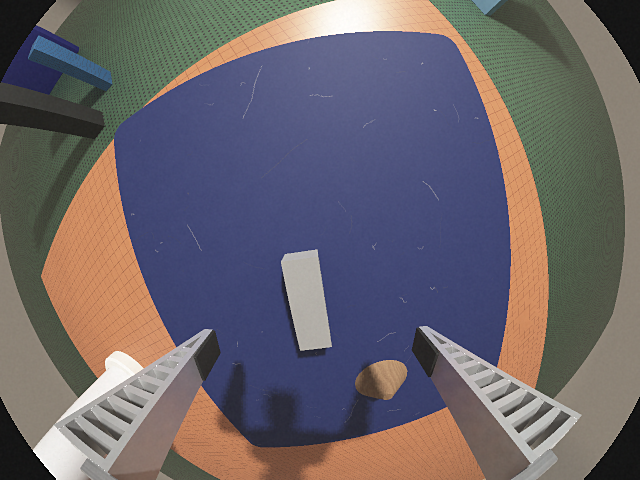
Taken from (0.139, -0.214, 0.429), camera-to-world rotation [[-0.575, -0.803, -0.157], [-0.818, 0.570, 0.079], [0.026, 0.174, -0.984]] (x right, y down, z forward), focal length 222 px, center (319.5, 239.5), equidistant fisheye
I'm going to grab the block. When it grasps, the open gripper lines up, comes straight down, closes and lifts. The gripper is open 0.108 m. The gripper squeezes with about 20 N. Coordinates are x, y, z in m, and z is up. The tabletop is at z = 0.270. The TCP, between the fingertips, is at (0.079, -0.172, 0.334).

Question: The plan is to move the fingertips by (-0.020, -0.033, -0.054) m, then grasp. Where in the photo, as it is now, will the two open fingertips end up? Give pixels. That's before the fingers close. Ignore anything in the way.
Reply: (293, 299) and (429, 292)

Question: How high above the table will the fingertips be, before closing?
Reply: 0.010 m

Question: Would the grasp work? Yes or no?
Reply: No

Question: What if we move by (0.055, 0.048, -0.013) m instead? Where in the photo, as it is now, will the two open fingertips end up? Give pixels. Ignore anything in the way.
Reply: (135, 294) and (284, 307)

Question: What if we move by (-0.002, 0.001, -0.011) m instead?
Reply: (226, 334) and (406, 332)

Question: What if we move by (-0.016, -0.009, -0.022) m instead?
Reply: (256, 333) and (421, 326)

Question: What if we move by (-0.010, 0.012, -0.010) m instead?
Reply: (223, 352) and (397, 351)

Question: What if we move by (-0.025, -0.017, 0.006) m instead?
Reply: (267, 368) and (454, 350)

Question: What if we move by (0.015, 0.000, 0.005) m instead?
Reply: (195, 326) and (405, 327)

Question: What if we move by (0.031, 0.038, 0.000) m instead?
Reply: (150, 324) and (325, 340)
